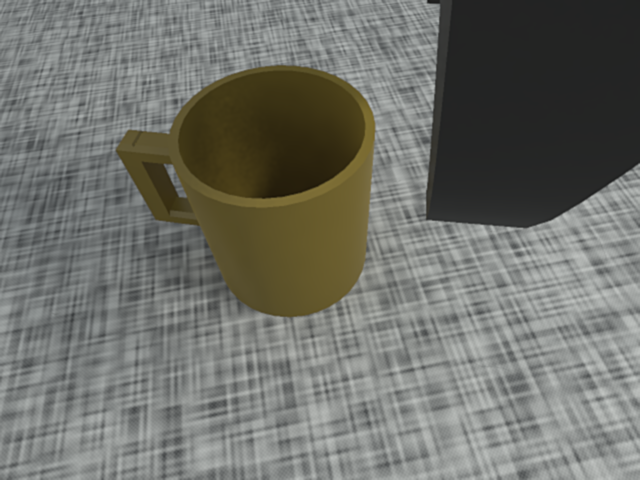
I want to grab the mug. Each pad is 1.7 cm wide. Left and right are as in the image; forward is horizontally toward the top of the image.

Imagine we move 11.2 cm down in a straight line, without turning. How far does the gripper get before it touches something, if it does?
About 10.3 cm
